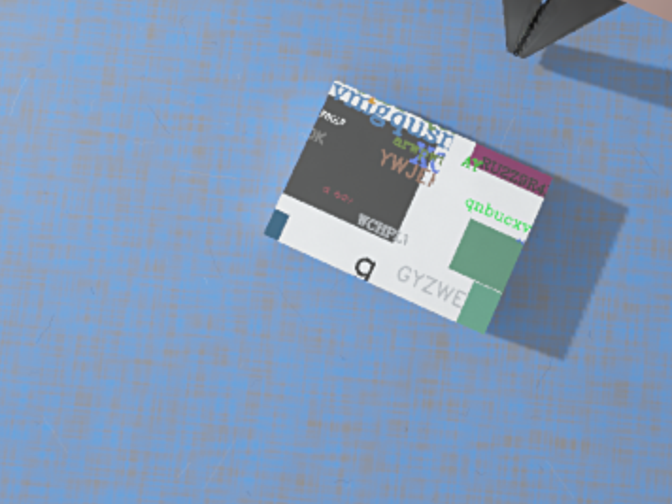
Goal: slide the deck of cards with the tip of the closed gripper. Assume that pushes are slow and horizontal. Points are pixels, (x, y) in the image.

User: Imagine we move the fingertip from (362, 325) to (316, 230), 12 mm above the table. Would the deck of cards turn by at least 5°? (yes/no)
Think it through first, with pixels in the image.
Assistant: In the image, it goes mostly up.
The center of mass is at (408, 207).
The push's line passes left of the center of mass.
Pushing up, left of the center of mass, turns it clockwise.
Answer: yes
